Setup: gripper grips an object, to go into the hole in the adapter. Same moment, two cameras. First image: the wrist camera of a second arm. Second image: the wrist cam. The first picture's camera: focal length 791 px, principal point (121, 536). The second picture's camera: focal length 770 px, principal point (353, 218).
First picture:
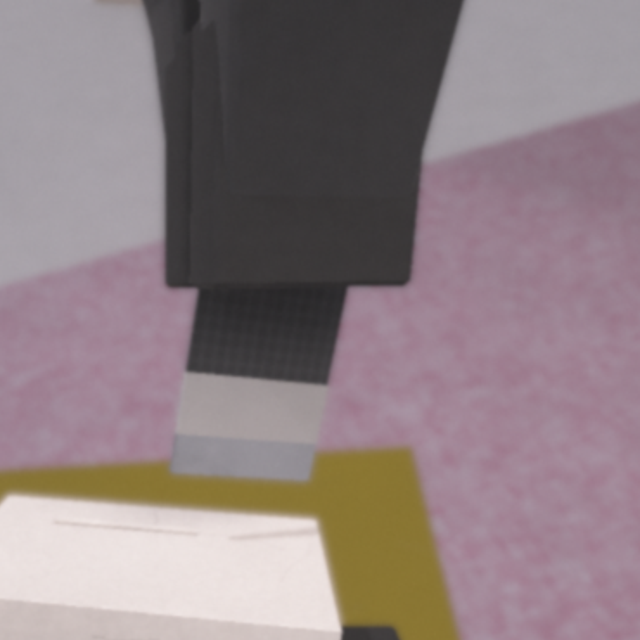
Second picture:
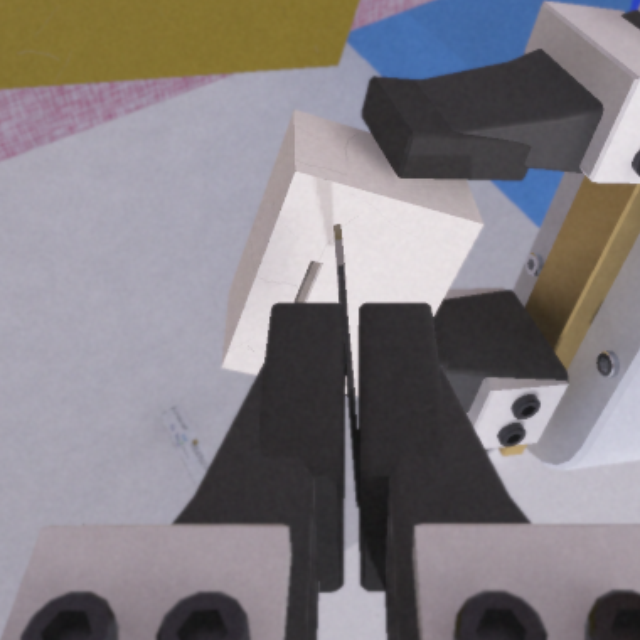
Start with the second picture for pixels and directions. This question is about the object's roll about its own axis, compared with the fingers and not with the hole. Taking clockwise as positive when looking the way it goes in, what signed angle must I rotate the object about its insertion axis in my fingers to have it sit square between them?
3°
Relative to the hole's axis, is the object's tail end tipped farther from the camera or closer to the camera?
Closer
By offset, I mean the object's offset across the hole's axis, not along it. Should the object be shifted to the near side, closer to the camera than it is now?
No
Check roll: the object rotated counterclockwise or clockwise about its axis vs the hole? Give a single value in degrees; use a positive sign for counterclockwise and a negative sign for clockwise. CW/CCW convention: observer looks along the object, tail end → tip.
23
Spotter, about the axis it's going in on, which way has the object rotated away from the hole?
Counterclockwise
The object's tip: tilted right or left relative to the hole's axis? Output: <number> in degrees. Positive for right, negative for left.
1
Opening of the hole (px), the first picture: (125, 526)
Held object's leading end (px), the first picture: (240, 476)
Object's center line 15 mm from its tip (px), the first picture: (267, 326)
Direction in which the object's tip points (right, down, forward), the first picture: [-0.13, 0.94, 0.33]
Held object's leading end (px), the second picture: (340, 275)
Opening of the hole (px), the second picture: (298, 304)
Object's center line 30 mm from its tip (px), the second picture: (354, 438)
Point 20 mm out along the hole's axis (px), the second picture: (300, 406)
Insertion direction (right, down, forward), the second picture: [-0.07, -0.55, 0.83]
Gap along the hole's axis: 7.2 mm
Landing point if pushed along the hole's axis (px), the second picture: (337, 243)
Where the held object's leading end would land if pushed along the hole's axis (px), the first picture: (234, 541)
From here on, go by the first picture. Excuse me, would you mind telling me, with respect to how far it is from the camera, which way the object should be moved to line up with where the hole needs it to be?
Farther from the camera
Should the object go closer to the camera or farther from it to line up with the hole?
Farther
